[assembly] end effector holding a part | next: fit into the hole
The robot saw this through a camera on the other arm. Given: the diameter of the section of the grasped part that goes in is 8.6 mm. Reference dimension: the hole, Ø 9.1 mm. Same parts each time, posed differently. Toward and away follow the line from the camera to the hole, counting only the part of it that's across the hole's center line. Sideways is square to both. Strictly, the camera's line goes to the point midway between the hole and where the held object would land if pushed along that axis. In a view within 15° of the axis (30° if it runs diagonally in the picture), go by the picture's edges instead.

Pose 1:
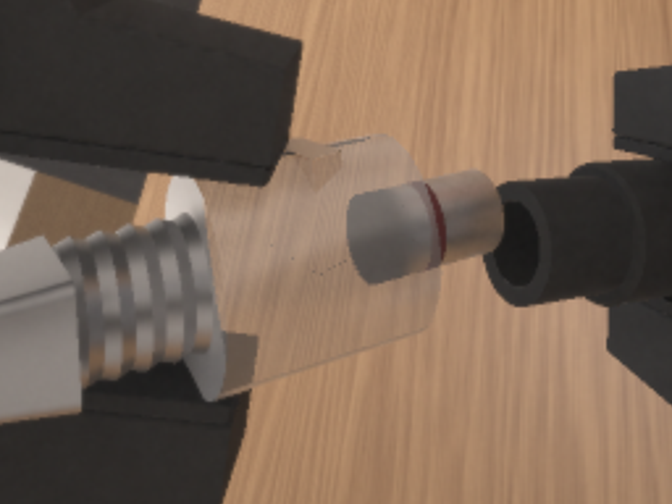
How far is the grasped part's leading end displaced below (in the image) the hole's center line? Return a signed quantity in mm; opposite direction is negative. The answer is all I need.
-4
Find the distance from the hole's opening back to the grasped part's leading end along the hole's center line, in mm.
6

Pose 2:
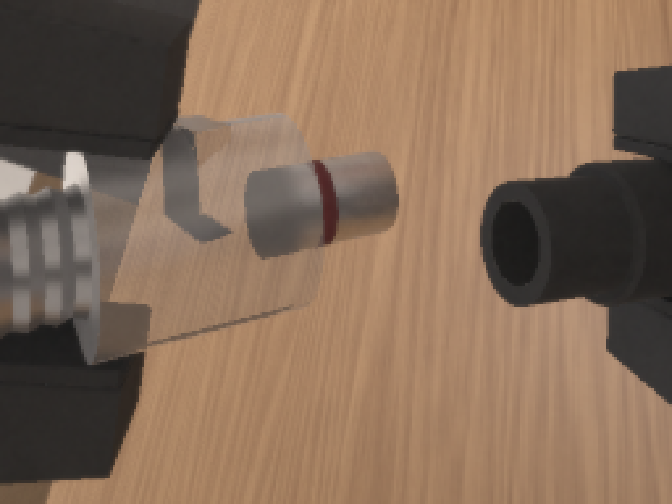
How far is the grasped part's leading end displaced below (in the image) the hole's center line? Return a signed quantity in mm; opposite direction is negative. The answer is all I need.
-7
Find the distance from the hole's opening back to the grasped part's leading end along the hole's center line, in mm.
13

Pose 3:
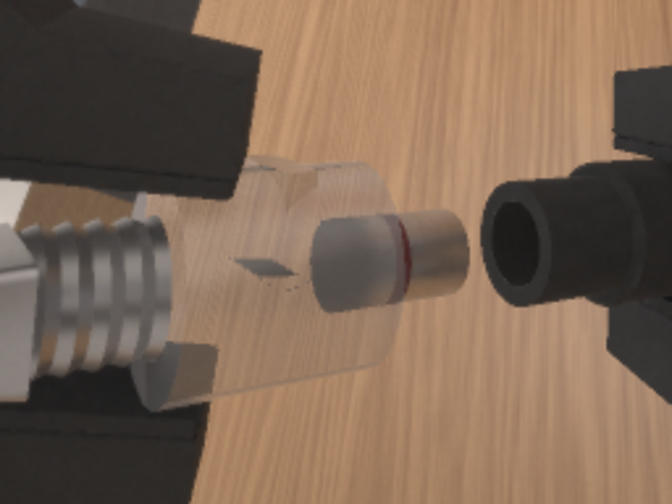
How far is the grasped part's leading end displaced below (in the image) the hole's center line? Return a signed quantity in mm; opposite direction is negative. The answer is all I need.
0
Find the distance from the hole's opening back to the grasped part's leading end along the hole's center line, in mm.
9

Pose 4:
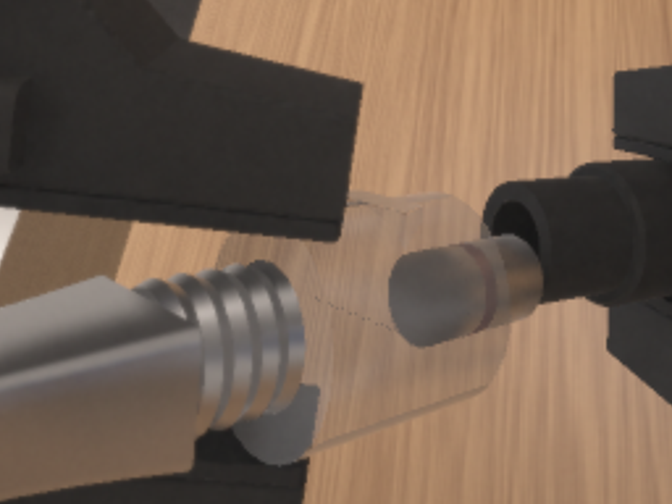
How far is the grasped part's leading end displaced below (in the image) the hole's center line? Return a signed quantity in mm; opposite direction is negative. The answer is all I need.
3
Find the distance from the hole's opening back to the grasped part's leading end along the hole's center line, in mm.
2

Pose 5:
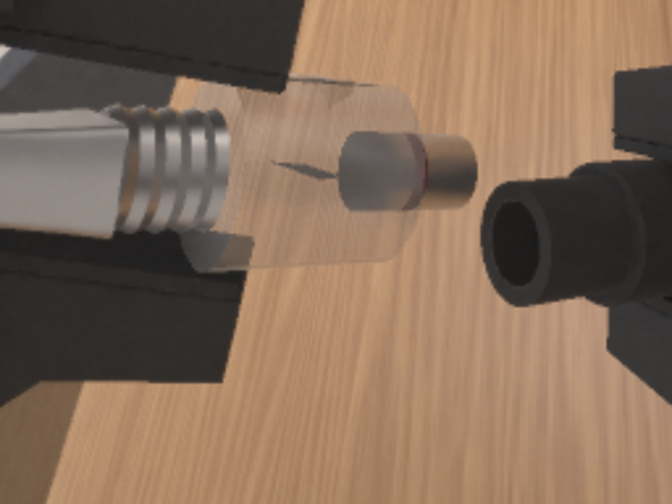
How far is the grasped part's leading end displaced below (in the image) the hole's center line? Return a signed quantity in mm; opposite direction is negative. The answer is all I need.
-8
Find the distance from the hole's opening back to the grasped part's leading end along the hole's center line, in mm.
1

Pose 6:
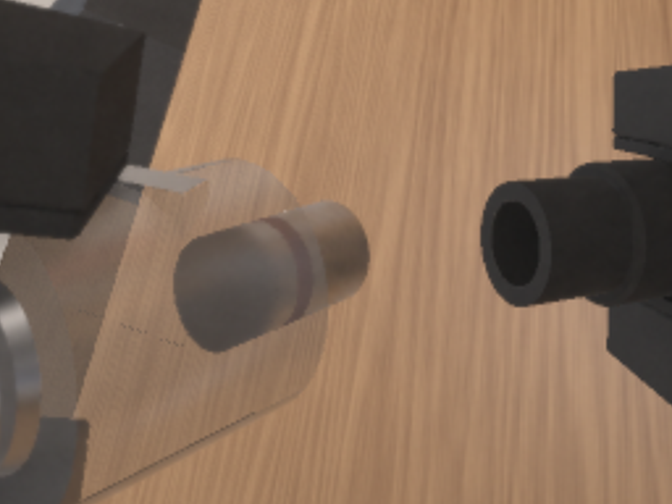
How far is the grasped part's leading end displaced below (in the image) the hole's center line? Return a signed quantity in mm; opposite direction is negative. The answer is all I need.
-1
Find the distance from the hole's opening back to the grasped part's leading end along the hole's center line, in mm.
25

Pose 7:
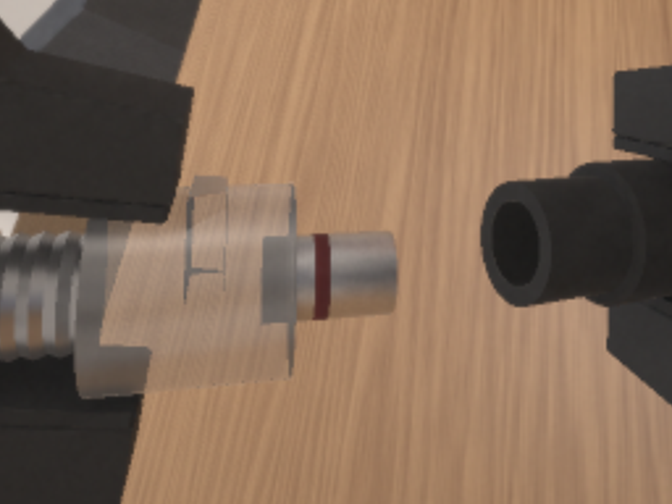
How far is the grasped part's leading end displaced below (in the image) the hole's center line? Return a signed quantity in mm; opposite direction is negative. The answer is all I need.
1
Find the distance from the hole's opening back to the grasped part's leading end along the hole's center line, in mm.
11

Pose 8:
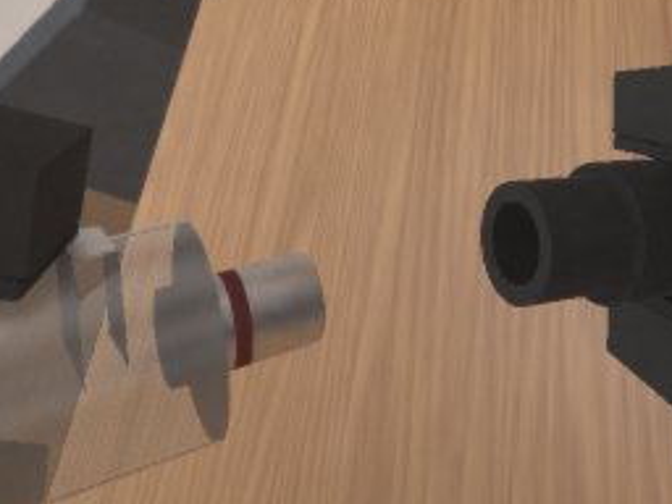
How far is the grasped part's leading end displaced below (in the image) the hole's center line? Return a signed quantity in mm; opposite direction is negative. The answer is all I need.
3
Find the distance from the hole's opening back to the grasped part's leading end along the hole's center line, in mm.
23
